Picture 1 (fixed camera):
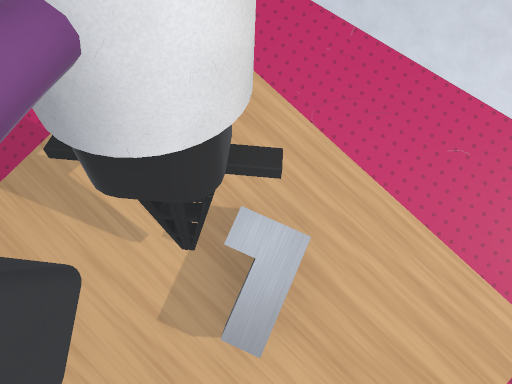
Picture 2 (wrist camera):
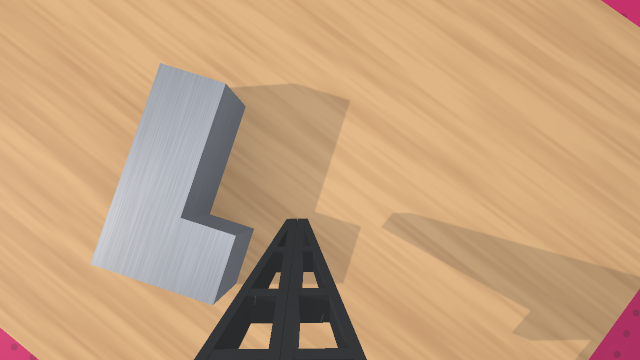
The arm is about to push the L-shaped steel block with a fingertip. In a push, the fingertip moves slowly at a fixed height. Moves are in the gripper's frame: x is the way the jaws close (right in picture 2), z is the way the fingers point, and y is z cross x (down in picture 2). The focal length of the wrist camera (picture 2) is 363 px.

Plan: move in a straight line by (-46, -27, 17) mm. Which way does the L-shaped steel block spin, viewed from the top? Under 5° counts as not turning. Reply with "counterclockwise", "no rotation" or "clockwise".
counterclockwise

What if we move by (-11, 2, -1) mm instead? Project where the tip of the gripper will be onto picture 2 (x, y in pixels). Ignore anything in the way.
(264, 233)

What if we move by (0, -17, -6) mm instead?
(293, 192)
